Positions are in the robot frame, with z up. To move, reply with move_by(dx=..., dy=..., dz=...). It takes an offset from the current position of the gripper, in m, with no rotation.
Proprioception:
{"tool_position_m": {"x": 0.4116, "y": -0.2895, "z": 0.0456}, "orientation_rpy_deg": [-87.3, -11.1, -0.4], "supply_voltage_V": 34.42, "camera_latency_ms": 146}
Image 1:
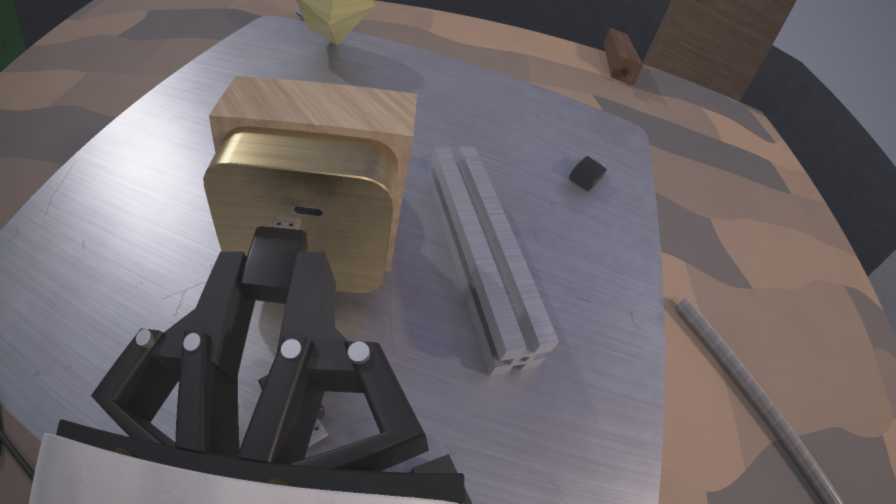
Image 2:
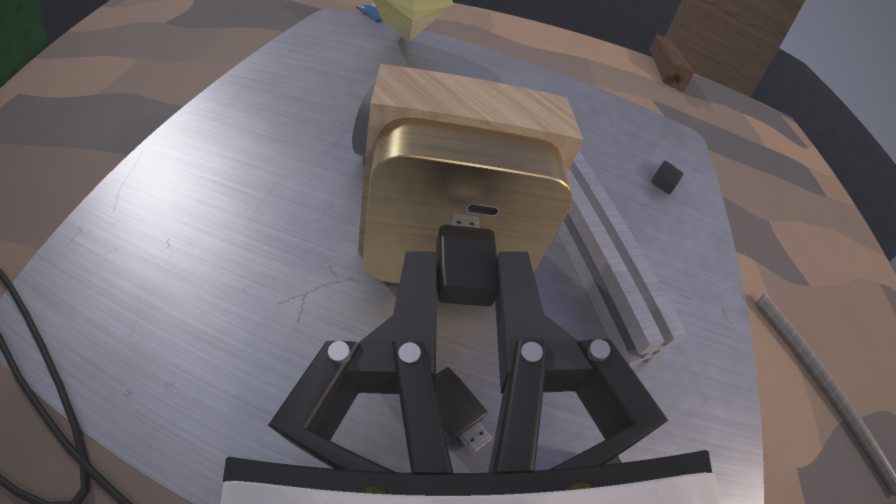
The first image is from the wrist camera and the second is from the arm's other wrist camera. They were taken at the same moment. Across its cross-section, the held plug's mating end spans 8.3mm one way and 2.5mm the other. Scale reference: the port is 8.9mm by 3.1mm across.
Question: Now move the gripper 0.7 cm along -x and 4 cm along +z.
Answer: move_by(dx=-0.0070, dy=0.0000, dz=0.0400)
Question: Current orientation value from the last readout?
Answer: [-87.3, -11.1, -0.4]
